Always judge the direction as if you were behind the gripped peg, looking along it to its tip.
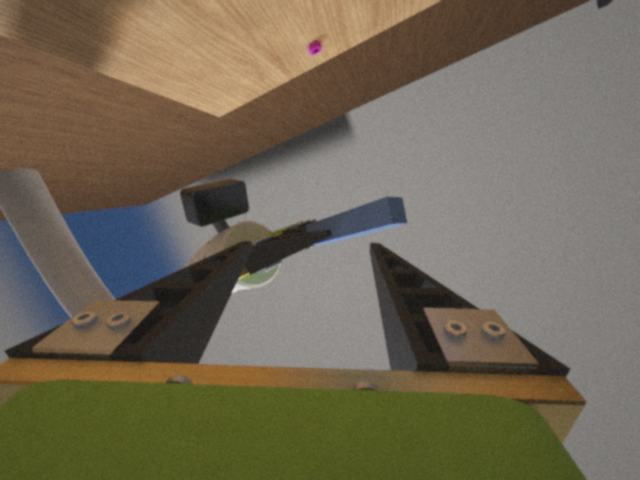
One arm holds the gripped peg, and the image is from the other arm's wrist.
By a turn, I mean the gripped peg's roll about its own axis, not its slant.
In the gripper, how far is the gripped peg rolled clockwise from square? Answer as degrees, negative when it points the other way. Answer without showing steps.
-16
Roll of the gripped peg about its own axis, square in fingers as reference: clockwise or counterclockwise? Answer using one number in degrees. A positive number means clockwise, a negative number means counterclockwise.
-16
